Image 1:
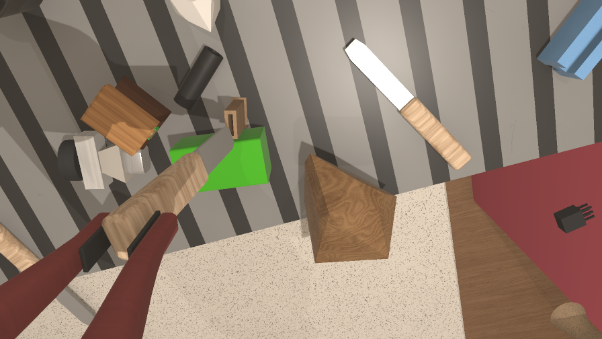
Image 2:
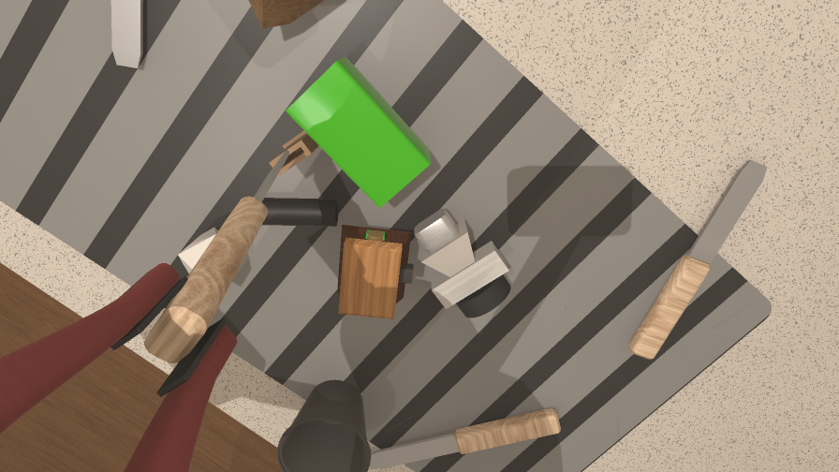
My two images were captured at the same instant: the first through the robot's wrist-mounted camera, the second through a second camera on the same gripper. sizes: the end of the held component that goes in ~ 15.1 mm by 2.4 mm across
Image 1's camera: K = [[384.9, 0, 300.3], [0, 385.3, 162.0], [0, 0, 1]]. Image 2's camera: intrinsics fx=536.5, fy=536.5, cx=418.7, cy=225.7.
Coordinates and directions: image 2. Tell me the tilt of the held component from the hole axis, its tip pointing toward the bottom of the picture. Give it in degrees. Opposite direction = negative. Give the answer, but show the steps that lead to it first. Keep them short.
Tip at [281, 159]
50 mm back along its center line: [257, 199]
If it were straight, that would be at [250, 188]
The difference has a component of 11.5 px toward the bottom of the picture
At about 2.47 px/mm, that's 11.5 / 2.47 = 4.7 mm
Its tail end leans asin(4.7 / 50) = 5° that way, so its tip points toward the top of the picture
=> -5

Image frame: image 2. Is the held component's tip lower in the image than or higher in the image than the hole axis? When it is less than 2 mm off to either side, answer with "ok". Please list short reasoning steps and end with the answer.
Tip at [281, 159], hole at [290, 158]
Gap along the axis ≈ 17.9 mm
Pushed straight in, it lands at [290, 151]
Its miss has a component of 6.9 px toward the top of the picture
Scale that way ≈ 1.94 px/mm
Offset = 6.9 / 1.94 = 3.6 mm
=> higher

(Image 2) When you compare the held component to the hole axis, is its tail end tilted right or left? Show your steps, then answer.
Tip at [281, 159]
50 mm back along its center line: [257, 199]
If it were straight, that would be at [250, 188]
The difference has a component of 5.2 px right
At about 2.56 px/mm, that's 5.2 / 2.56 = 2.0 mm
Its tail end leans asin(2.0 / 50) = 2° that way, so its tip points left
=> right

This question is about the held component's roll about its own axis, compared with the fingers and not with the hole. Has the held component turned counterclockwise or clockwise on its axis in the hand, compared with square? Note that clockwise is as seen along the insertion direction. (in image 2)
counterclockwise

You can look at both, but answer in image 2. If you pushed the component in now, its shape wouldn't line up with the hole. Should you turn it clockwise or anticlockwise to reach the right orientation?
Turn it clockwise.

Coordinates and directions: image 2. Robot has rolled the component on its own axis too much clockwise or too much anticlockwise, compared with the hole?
anticlockwise
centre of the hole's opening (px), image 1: [230, 125]
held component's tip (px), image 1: [230, 135]
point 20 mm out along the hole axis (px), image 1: [225, 132]
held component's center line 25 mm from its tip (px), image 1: [219, 145]
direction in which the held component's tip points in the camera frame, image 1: [0.10, -0.32, 0.94]
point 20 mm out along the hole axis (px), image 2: [280, 167]
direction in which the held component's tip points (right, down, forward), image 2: [-0.04, -0.43, 0.90]
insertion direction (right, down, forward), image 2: [0.00, -0.34, 0.94]
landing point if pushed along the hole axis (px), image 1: [235, 128]

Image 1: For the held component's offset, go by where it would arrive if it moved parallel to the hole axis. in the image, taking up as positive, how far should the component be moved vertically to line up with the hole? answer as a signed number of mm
+2.2 mm

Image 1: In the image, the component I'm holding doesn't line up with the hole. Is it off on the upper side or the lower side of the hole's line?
lower

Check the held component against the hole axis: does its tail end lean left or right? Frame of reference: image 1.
left

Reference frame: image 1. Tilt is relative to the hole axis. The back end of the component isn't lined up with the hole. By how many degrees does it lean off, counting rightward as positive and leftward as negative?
-6°
